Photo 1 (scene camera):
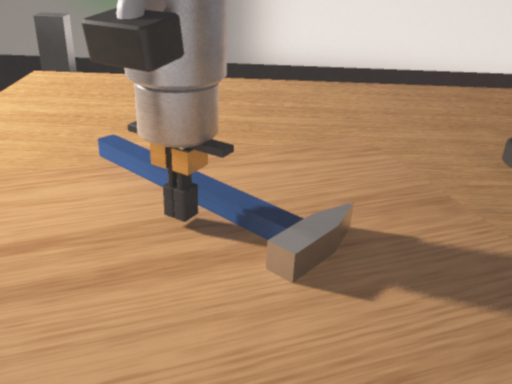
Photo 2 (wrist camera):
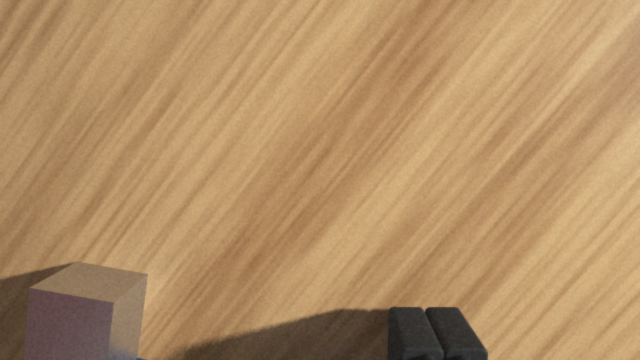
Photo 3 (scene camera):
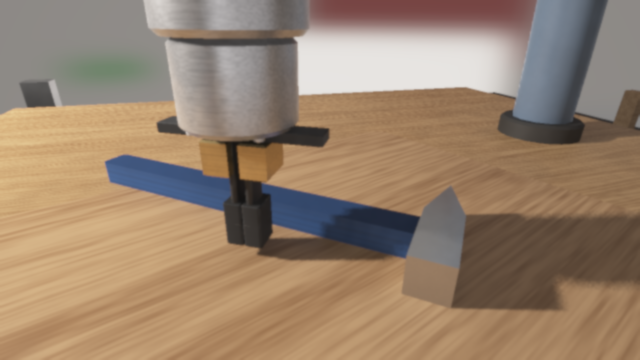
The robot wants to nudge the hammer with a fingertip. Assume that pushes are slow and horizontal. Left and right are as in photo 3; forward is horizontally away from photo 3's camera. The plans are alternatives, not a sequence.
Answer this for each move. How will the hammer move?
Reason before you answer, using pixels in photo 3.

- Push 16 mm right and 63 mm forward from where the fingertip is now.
Center of mass: (400, 233)
Path: (250, 237) to (286, 190)
Looking along the push, its line passes 85 mm left of the center of mass.
Pushing on the left turns it clockwise.
Answer: It slides, and turns clockwise by about 25° (seen from above).

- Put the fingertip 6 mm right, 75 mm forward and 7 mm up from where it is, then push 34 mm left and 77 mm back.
Center of mass: (400, 233)
Path: (274, 175) to (198, 229)
Looking along the push, its line passes 105 mm right of the center of mass.
Pushing on the right turns it counterclockwise.
Answer: It slides, and turns counterclockwise by about 35° (seen from above).
